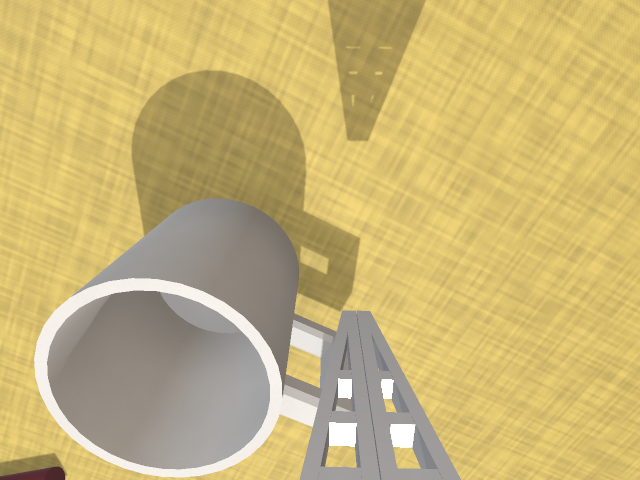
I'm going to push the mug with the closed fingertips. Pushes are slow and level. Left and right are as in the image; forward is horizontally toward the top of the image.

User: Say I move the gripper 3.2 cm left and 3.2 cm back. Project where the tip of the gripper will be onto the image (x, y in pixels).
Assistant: [252, 403]

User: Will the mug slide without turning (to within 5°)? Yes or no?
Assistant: No
